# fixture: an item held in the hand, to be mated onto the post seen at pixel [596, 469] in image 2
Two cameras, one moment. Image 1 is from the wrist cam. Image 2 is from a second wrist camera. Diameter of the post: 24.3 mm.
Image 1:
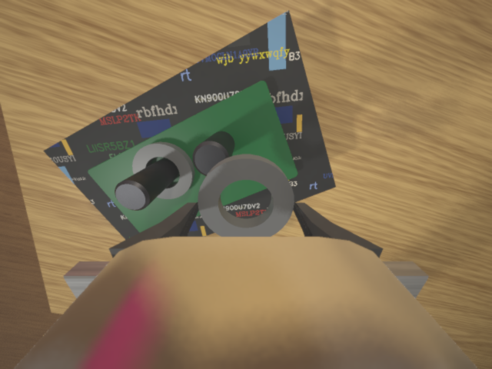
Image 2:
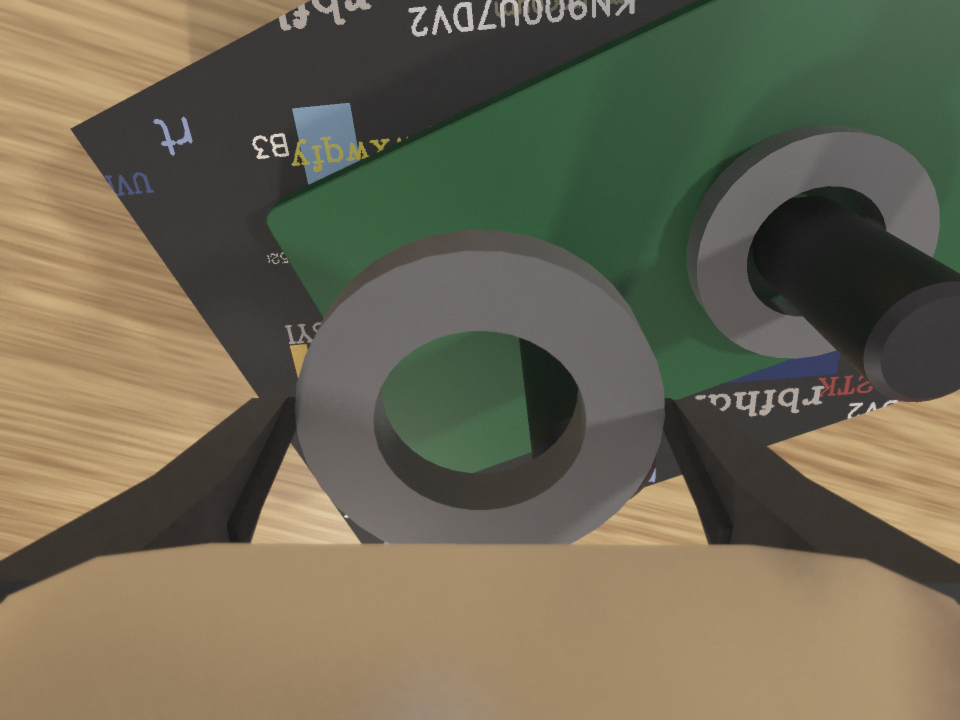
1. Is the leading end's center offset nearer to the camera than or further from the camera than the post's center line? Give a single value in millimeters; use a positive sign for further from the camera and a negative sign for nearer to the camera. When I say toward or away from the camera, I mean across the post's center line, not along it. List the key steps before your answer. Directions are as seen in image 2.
Image 2: leading end at [479, 394], post at [596, 469]
Image 1: leading end at [246, 197], post at [210, 160]
Let g be the gap along the axis, d the offset away from image 2's camera, and s the offset to the right in image 2
s ≈ -18.8 mm
In image 2 it looks -16.2 mm out along the axis: 0.62 g + 0.78 d + 0.09 s = -16.2
In image 1 it looks 6.2 mm out along the axis: 0.33 g - 0.64 d + 0.69 s = 6.2
Solving: g = 8.7 mm, d = -25.5 mm
Final answer: -25.5
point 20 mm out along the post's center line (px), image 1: [203, 170]
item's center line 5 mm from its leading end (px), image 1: [246, 201]
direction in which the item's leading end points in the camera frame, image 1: [0.00, -0.40, 0.91]
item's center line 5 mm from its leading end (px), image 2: [479, 409]
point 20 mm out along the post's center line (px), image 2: [614, 541]
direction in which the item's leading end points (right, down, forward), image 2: [0.00, -0.46, 0.89]
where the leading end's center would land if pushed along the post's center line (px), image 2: [479, 369]
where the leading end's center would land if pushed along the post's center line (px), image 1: [246, 191]

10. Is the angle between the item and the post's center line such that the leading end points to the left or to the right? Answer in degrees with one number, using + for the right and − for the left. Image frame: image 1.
0
